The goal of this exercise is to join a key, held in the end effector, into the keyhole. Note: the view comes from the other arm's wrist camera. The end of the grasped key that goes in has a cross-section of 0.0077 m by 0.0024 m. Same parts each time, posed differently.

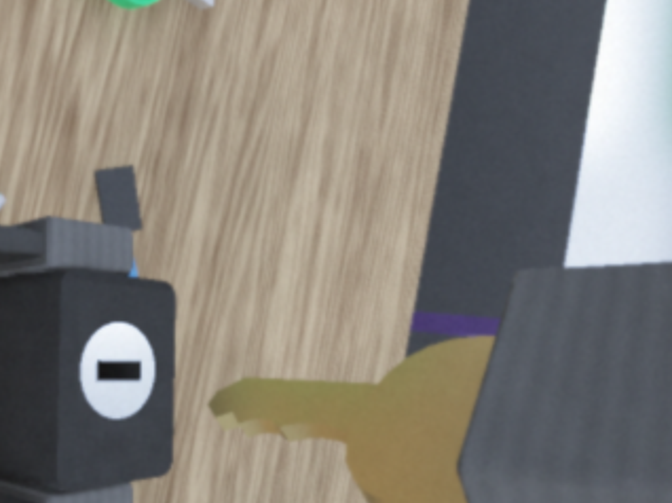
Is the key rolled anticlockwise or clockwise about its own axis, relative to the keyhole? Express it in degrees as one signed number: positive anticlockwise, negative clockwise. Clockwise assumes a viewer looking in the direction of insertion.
44
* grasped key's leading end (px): [216, 404]

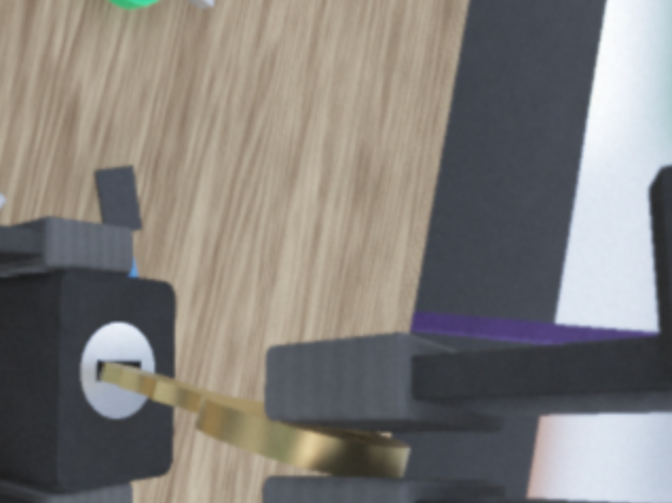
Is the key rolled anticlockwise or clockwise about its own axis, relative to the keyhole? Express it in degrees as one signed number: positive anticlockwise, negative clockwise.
-7
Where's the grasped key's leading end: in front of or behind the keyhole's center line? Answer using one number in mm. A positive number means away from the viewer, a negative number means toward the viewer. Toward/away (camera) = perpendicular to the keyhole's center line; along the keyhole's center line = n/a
-3
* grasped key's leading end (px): [107, 370]

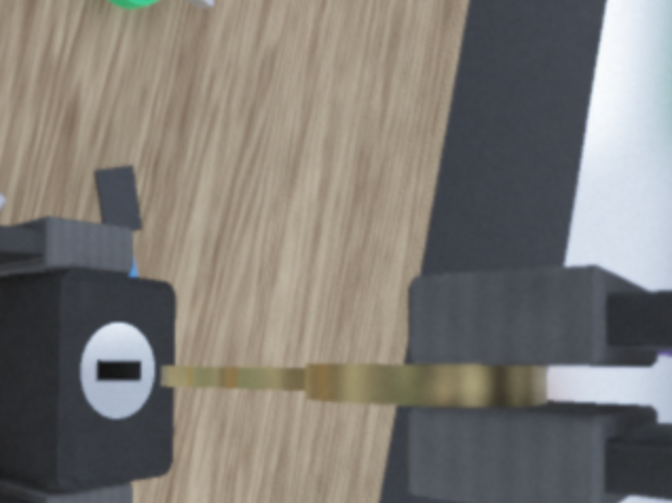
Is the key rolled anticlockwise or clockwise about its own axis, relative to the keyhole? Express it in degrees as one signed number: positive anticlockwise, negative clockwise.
0
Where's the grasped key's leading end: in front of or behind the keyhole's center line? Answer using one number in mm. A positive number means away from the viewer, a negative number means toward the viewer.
-4
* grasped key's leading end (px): [167, 375]

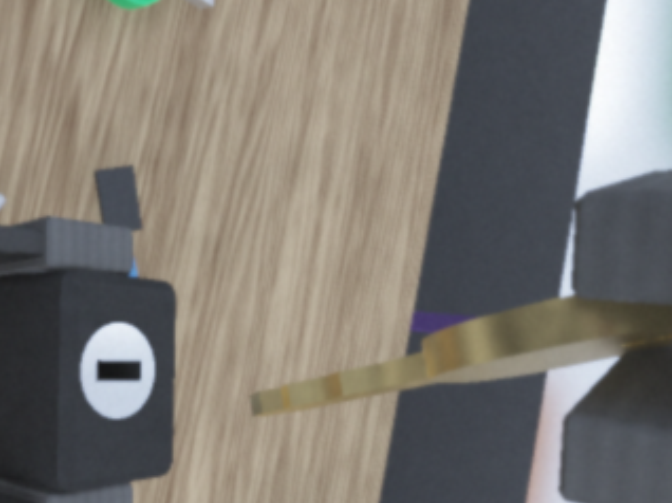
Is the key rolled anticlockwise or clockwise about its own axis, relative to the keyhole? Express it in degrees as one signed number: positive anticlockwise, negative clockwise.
-1
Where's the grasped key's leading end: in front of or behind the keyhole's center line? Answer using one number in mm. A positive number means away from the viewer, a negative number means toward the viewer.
-3
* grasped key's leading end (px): [257, 406]

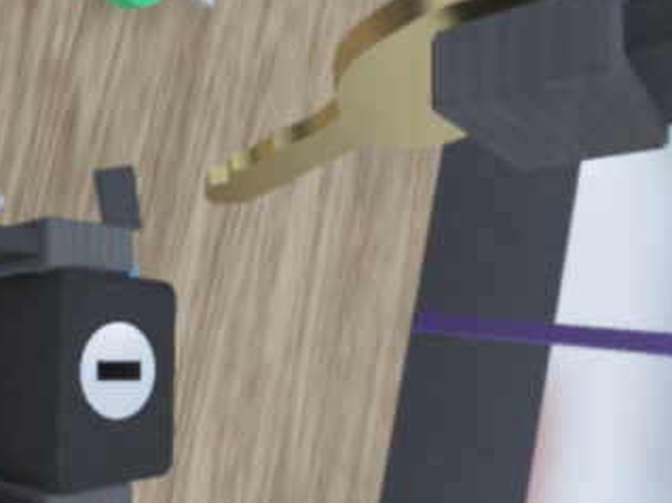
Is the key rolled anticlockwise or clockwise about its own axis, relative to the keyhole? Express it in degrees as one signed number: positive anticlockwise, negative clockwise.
-8
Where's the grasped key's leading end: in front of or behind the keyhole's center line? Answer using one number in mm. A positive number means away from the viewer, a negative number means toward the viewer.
5
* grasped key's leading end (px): [210, 193]

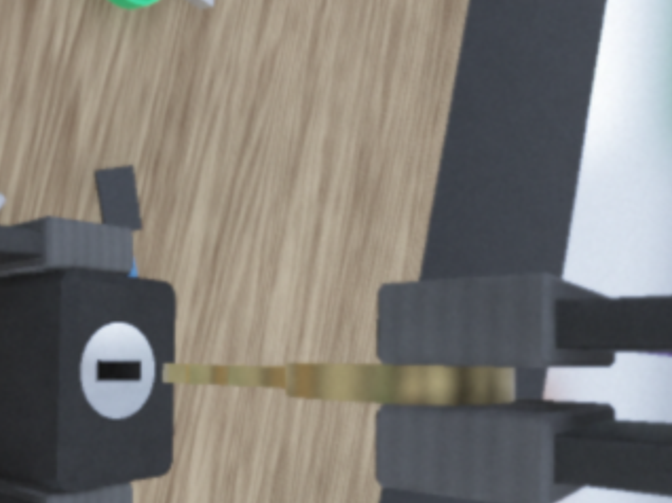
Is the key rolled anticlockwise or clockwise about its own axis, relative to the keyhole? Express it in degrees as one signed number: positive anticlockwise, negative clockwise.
0
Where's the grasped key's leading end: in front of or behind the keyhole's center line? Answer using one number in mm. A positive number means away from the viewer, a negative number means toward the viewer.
0
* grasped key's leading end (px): [169, 372]

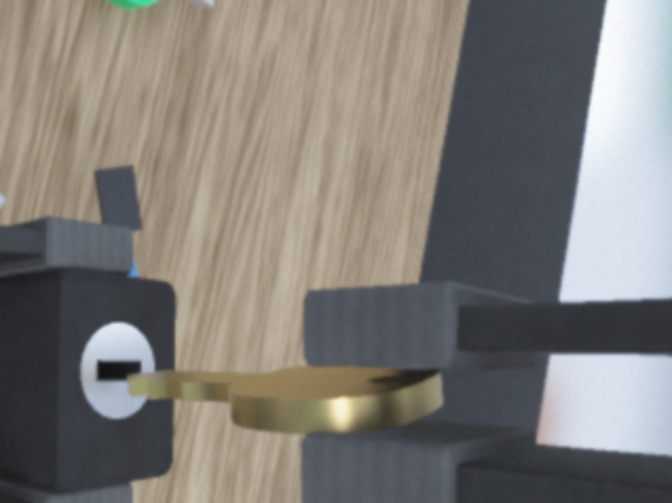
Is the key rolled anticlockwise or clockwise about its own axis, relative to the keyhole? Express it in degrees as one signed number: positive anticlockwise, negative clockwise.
10
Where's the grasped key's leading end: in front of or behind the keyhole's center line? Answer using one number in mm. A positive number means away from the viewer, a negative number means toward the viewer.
0
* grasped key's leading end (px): [133, 383]

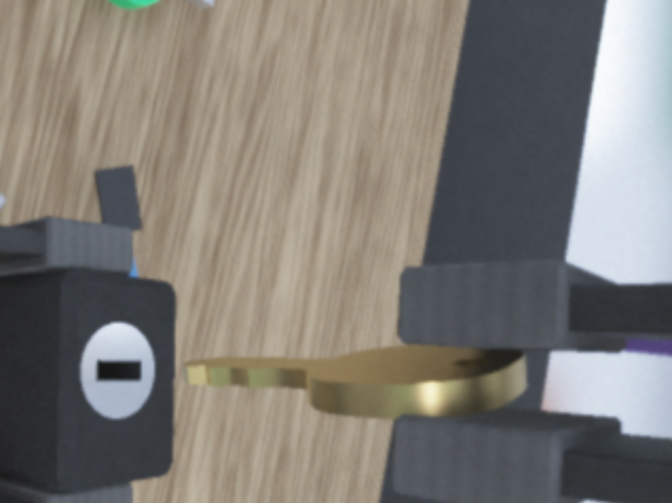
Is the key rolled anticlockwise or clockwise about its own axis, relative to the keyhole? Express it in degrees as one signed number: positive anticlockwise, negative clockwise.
12
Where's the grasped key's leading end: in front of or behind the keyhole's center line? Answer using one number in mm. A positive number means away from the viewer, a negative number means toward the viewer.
4
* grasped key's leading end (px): [188, 370]
